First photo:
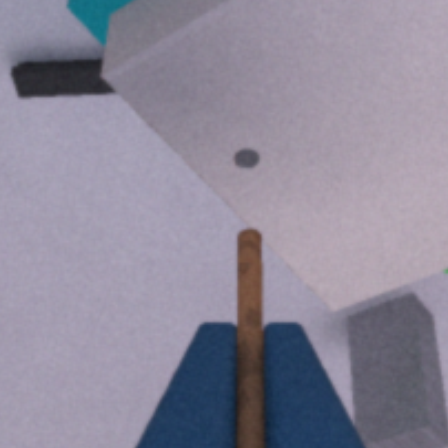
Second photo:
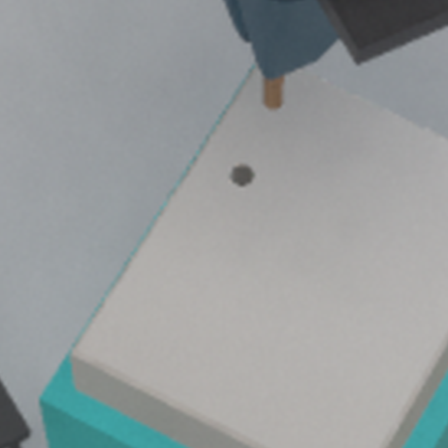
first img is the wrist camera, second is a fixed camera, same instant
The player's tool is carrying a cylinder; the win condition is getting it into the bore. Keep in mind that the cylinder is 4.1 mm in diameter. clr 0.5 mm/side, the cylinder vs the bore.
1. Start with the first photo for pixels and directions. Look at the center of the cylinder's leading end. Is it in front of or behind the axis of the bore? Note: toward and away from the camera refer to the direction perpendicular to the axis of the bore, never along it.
In front
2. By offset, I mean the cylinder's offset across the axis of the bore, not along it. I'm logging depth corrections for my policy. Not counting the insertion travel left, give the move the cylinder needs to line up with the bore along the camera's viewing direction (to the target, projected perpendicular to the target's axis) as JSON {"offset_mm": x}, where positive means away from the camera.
{"offset_mm": 7.2}
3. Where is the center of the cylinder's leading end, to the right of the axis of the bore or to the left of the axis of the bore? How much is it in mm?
Right, 0.6 mm
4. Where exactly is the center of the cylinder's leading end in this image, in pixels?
[249, 234]
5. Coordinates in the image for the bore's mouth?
[246, 159]
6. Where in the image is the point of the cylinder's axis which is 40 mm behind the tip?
[250, 444]
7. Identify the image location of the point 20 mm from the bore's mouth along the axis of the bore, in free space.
[246, 237]
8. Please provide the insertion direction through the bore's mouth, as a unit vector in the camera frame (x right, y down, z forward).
[0.00, -0.83, 0.56]
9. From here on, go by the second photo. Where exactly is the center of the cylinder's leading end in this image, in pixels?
[273, 102]
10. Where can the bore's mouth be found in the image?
[241, 175]
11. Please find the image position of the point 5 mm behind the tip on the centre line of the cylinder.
[273, 89]
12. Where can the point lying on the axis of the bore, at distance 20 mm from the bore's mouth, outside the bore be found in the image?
[240, 127]
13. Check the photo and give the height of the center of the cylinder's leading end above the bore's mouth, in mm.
25.8 mm
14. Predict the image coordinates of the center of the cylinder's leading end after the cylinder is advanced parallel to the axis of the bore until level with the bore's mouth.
[273, 163]
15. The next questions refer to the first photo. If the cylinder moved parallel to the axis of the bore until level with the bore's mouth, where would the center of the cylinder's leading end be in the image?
[250, 130]
